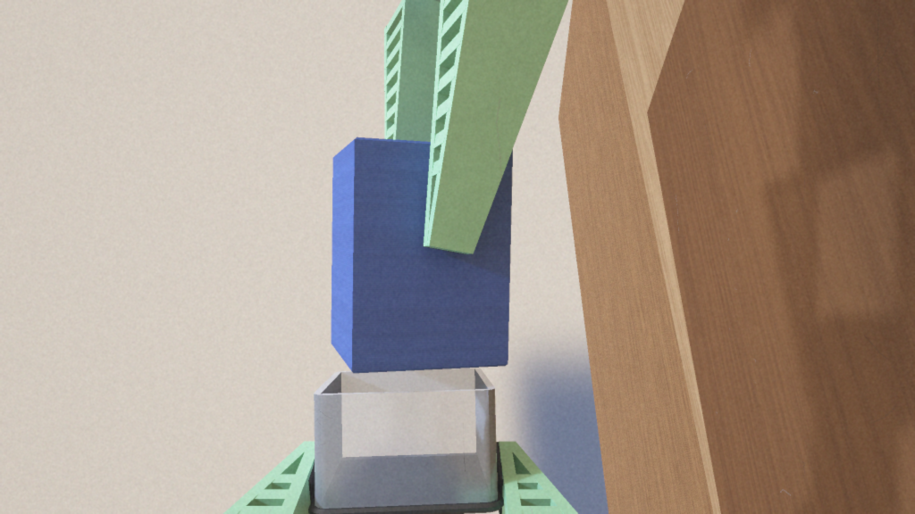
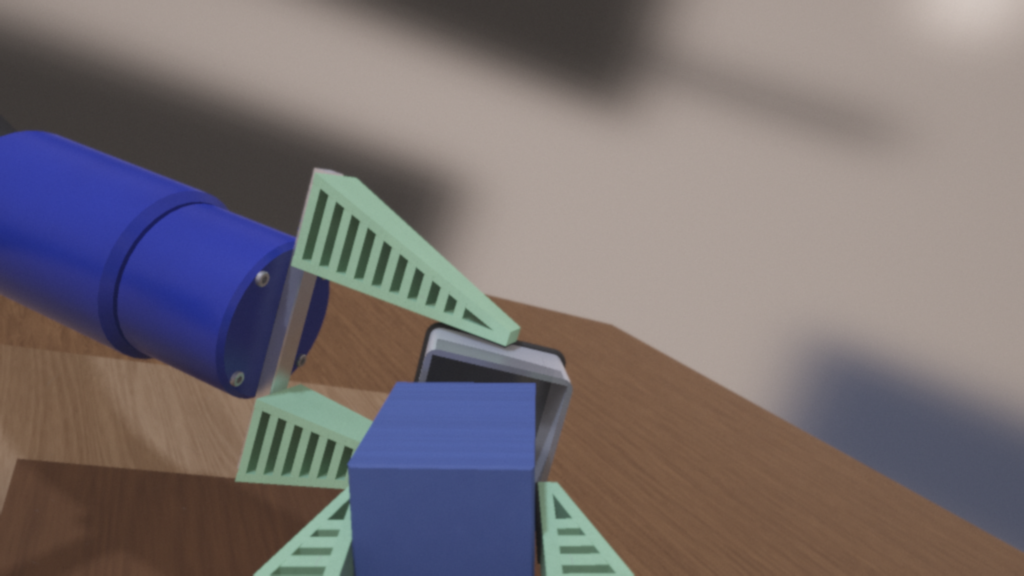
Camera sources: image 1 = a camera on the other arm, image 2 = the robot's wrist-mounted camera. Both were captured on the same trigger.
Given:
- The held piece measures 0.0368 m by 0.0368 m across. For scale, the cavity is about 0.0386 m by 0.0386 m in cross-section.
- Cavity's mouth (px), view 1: (406, 379)
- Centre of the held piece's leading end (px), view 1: (413, 355)
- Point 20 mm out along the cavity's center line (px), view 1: (405, 302)
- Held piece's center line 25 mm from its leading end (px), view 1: (414, 256)
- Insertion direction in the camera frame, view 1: [0.02, 1.00, -0.04]
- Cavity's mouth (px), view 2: (483, 434)
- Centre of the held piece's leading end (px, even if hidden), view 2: (467, 446)
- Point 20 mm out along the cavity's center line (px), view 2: (484, 464)
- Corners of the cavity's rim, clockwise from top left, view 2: (432, 354), (567, 386), (532, 511), (400, 482)
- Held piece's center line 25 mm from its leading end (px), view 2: (457, 490)
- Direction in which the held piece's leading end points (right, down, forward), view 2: [0.04, -0.20, 0.98]
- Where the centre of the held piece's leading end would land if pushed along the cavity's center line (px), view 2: (467, 437)
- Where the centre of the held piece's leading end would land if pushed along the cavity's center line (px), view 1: (413, 381)
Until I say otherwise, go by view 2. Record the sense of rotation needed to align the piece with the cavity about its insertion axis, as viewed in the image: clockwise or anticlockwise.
clockwise
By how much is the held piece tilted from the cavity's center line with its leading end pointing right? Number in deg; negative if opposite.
5
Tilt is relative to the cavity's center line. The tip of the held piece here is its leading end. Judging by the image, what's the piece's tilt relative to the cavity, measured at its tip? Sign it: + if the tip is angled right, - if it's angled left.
5°
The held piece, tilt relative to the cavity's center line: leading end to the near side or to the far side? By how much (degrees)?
1° to the near side
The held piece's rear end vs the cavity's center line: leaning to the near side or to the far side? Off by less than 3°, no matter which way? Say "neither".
neither
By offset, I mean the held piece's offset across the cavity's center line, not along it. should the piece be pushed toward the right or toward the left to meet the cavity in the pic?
toward the right
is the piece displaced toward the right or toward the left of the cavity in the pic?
toward the left
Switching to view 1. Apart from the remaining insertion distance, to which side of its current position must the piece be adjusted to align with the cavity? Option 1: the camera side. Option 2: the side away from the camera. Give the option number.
2
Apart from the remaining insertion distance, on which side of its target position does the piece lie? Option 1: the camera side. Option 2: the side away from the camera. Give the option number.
1
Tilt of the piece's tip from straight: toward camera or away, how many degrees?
Away, 5°
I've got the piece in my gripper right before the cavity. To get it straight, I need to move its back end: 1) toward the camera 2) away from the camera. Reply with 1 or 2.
2
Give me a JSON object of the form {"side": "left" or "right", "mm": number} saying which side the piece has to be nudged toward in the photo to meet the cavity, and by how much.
{"side": "left", "mm": 1.7}
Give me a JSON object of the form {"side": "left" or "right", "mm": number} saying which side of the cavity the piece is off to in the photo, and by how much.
{"side": "right", "mm": 1.7}
